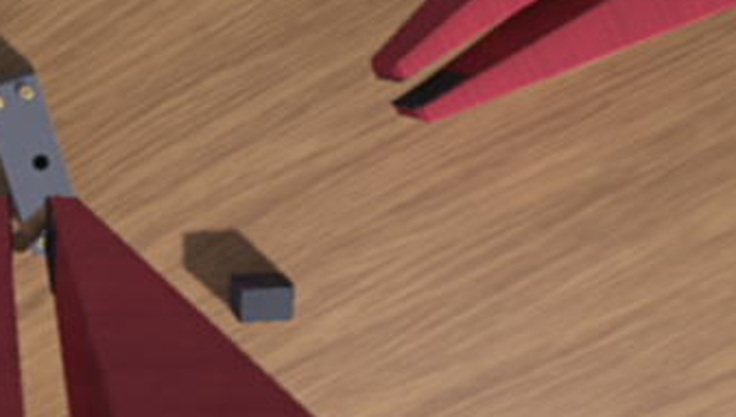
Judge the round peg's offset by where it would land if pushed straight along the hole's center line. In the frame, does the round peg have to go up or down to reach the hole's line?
It has to go down in the frame.
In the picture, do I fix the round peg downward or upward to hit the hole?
Fix it downward in the picture.
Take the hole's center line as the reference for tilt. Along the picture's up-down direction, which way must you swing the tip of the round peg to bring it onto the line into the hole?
Upward
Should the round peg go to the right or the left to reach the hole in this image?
The left
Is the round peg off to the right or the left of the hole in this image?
The right
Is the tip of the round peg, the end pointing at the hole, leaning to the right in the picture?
Yes
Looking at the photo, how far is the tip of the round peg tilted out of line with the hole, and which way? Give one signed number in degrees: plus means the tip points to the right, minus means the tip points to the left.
13°
